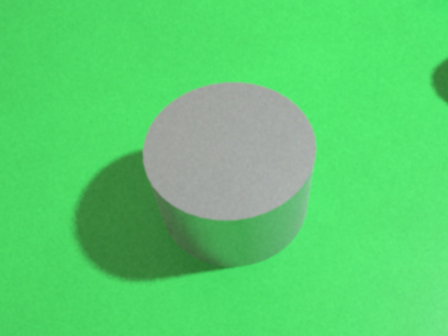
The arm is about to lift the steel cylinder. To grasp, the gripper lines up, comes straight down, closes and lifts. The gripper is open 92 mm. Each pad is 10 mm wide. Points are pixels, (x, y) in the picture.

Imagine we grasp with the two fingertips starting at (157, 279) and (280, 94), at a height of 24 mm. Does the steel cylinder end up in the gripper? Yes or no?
Yes
